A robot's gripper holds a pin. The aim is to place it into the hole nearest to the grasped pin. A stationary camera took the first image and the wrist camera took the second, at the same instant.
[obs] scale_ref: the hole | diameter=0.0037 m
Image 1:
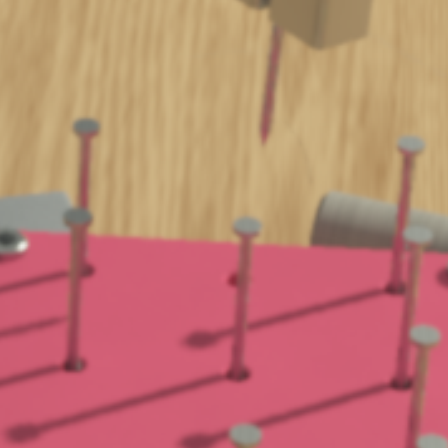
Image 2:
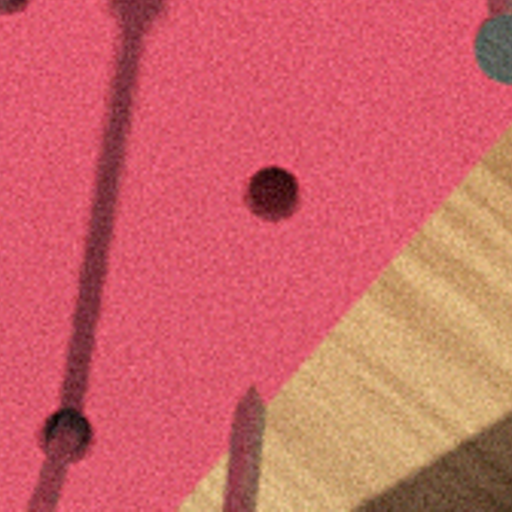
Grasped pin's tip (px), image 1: [263, 145]
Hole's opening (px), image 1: [237, 278]
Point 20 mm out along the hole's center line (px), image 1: [246, 170]
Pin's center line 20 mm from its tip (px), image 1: [278, 27]
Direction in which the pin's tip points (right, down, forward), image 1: [-0.09, 0.85, 0.53]
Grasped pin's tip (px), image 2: [253, 385]
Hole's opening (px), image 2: [273, 191]
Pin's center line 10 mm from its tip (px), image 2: [242, 482]
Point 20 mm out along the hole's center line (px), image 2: [252, 311]
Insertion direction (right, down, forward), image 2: [0.01, -0.16, 0.99]
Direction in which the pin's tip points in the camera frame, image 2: [0.00, -0.23, 0.97]
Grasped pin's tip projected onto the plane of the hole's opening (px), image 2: [277, 235]
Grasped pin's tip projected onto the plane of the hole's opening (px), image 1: [253, 271]
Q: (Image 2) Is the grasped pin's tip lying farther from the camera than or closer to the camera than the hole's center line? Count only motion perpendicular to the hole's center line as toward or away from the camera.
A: Farther
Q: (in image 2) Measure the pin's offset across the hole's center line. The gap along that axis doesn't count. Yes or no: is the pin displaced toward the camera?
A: No
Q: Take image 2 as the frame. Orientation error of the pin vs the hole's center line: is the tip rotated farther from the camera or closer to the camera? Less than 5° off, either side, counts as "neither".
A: neither
